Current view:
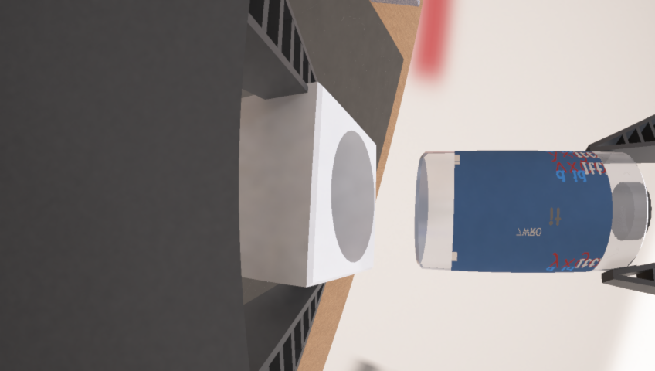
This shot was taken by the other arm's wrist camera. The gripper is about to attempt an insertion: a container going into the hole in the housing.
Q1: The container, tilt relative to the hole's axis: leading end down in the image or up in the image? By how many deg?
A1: 2° up
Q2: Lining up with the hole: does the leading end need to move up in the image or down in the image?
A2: up
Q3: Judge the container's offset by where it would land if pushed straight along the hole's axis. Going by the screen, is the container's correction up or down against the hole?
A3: The correction is up on the screen.
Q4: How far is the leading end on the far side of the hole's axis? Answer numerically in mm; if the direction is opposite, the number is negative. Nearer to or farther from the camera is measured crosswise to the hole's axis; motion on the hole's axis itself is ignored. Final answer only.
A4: 22.0
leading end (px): (422, 210)
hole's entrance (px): (357, 196)
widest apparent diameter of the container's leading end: 109 px
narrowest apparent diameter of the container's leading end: 13 px
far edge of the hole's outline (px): (374, 197)
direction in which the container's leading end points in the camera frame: [-0.91, 0.00, 0.42]
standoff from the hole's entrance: 28.7 mm
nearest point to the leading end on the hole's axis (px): (417, 195)
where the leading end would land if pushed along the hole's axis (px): (370, 210)
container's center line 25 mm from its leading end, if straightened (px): (470, 209)
